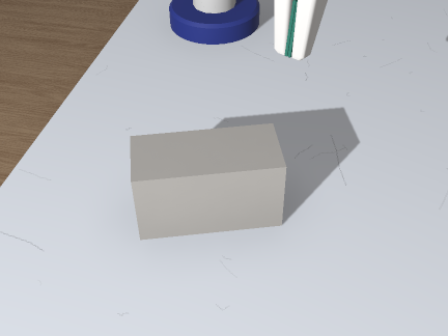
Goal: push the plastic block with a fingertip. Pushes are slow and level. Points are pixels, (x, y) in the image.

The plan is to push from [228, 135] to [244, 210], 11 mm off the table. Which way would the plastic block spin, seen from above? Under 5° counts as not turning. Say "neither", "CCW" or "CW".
CW
